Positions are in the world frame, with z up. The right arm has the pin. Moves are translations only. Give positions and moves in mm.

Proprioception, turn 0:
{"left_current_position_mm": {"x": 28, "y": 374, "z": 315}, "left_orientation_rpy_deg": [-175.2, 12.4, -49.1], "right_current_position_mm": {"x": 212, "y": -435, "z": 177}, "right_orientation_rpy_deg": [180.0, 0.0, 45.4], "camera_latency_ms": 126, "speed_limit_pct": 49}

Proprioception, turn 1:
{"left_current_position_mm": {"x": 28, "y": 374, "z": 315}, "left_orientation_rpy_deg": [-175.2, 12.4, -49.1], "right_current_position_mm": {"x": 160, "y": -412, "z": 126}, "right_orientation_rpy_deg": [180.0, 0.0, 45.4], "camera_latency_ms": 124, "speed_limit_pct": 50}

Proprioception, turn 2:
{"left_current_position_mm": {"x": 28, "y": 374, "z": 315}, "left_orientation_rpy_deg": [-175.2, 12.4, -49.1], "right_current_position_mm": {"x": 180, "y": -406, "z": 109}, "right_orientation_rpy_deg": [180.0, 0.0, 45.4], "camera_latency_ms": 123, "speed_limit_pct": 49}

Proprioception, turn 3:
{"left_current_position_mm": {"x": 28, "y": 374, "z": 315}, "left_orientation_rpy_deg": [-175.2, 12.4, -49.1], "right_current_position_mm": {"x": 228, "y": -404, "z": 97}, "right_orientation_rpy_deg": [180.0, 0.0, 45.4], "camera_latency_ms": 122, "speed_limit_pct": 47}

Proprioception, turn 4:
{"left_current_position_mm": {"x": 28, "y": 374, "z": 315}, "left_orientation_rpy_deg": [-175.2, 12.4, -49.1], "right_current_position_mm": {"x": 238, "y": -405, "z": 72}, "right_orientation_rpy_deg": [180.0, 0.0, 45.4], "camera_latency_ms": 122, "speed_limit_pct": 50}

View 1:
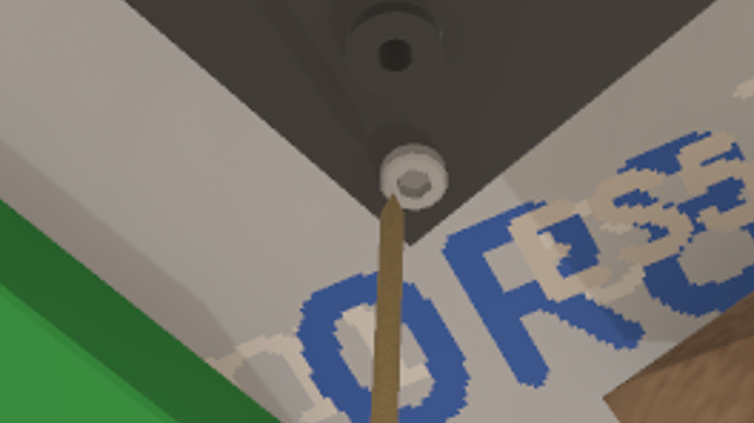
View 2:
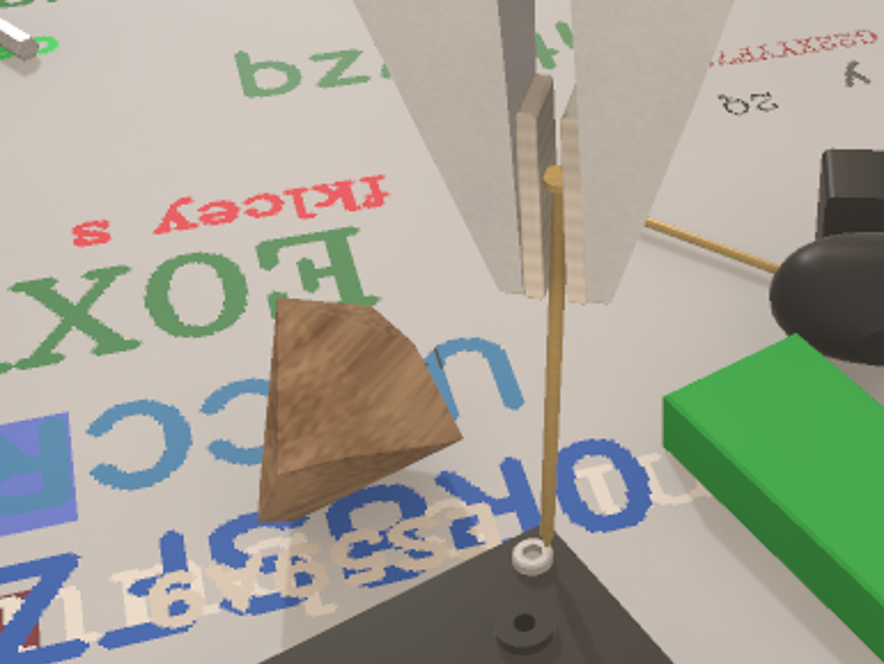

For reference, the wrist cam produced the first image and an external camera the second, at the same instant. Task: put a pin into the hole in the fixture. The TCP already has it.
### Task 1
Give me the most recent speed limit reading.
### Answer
50%
